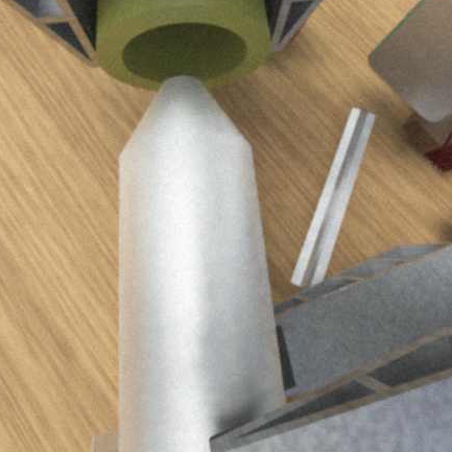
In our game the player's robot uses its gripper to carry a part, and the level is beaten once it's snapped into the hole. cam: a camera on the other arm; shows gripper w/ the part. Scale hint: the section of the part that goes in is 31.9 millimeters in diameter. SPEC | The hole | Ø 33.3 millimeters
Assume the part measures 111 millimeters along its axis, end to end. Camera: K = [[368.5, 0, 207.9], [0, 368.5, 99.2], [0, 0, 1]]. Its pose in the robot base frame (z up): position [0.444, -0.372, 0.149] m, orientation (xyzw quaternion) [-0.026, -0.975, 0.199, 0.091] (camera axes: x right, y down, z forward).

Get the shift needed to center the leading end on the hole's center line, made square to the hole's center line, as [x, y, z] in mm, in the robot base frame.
[-1.2, 0.0, 1.7]
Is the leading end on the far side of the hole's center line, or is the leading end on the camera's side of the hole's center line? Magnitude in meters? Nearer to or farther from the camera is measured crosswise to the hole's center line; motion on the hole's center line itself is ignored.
far side, 0.0015 m
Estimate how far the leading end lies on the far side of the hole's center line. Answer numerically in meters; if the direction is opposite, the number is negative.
0.0015
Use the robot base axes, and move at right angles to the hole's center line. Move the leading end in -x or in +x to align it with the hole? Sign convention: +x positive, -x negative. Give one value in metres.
-0.0012
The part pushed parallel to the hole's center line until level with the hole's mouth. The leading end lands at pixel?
[180, 61]
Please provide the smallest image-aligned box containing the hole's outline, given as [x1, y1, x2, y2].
[122, 22, 246, 83]
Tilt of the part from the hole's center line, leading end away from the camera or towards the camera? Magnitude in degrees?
0°
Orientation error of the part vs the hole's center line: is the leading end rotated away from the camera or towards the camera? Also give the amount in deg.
0°
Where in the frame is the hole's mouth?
[185, 57]
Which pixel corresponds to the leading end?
[181, 84]
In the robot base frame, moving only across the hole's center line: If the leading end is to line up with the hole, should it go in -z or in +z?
+z
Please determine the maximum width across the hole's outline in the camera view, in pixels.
125 px
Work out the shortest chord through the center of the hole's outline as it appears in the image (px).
61 px
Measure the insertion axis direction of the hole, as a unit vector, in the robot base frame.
[0.00, -1.00, 0.01]
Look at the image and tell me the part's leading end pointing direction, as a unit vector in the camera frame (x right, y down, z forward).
[-0.09, -0.92, 0.37]
